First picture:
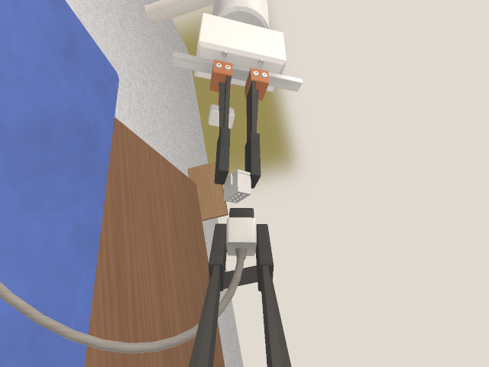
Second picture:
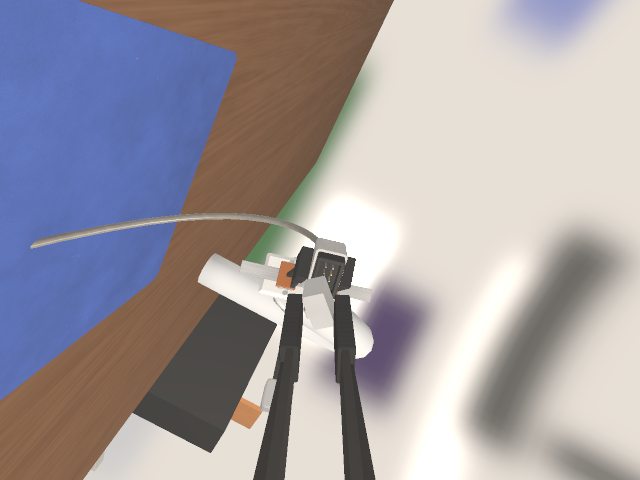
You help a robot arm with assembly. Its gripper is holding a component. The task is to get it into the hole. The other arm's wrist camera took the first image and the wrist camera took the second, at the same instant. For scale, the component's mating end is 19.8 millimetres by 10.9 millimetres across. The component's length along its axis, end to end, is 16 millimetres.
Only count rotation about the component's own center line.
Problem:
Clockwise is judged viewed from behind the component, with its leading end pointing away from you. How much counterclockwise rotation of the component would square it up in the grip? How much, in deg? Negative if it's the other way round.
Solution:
-18
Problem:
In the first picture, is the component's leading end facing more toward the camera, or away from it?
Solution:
toward
